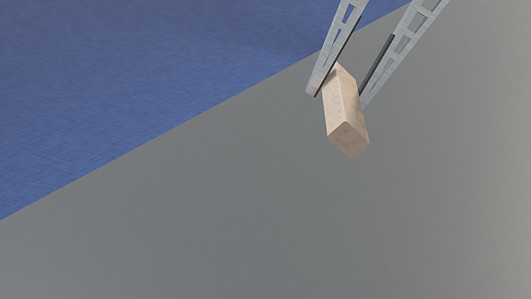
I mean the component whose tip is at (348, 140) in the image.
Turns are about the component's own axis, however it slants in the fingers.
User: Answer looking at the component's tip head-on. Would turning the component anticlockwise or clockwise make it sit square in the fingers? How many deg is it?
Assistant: anticlockwise, 15.6°
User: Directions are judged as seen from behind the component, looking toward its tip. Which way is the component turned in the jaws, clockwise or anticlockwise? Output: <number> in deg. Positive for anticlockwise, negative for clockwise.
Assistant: 15.6
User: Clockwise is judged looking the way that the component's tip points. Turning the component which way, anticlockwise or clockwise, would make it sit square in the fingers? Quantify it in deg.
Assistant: clockwise, 15.6°
